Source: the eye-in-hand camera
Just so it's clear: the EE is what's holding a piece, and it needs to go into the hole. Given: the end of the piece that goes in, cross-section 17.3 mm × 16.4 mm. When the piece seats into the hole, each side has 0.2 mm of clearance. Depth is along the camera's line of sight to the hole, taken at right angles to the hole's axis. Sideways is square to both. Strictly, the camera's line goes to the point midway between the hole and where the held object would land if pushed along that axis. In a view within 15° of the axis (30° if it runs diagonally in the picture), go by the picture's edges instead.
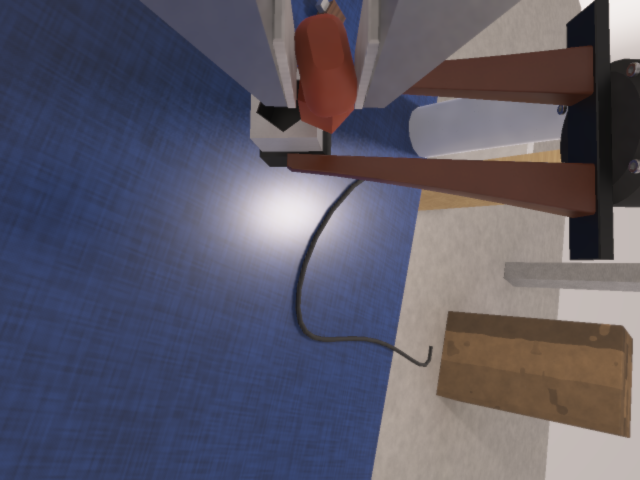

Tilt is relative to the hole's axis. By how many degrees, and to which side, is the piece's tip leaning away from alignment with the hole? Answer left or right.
5 degrees, left
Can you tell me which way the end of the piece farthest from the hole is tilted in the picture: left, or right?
Right
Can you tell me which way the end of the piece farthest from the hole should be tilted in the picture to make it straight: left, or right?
Left
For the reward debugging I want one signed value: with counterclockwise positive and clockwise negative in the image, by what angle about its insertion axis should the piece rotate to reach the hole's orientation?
-13°
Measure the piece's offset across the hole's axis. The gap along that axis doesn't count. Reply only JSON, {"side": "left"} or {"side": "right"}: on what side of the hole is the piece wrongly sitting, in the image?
{"side": "right"}
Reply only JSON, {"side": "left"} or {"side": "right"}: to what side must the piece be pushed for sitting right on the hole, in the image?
{"side": "left"}
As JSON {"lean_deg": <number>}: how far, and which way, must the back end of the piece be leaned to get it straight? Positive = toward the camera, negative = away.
{"lean_deg": -2}
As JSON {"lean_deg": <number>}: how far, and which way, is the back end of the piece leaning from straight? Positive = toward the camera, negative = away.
{"lean_deg": 2}
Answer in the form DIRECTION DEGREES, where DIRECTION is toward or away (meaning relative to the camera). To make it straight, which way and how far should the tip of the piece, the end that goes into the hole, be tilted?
toward 2
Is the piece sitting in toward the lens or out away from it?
in
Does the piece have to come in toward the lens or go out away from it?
out
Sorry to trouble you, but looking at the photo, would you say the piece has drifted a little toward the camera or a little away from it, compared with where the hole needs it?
toward
